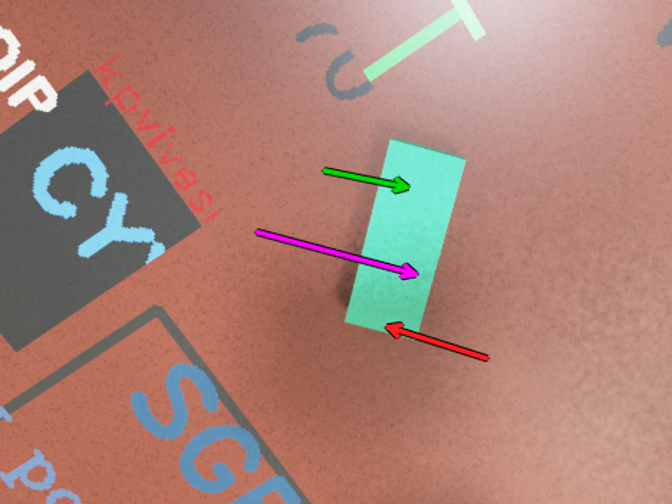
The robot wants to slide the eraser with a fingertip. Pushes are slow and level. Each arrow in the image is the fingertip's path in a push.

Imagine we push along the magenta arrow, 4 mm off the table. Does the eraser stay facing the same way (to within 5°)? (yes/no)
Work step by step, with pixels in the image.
The push goes from (257, 232) to (414, 274).
In the image, it goes mostly right.
The center of mass is at (404, 239).
The push's line passes below the center of mass.
Pushing right, below the center of mass, turns it counterclockwise.
Answer: no
